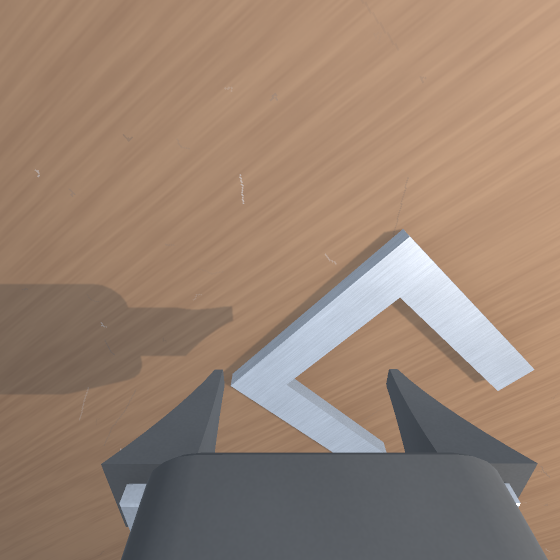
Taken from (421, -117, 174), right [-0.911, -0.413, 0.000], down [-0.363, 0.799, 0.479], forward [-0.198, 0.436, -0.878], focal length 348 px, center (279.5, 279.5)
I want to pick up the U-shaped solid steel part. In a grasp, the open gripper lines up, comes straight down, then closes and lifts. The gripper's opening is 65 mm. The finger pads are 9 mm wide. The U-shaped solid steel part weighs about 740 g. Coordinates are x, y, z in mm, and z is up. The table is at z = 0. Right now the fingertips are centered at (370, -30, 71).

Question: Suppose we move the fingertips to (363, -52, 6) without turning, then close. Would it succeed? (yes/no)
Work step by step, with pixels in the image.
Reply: Open fingertips: (267, 266) and (388, 266)
Their height above the table: 6 mm
Way in: a finger hits the U-shaped solid steel part at (391, 263).
Answer: no

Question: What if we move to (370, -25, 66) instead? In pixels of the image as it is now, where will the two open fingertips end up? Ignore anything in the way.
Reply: (221, 375) and (377, 374)

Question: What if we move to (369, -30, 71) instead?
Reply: (225, 377) and (389, 377)

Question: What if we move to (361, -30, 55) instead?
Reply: (249, 356) and (395, 355)
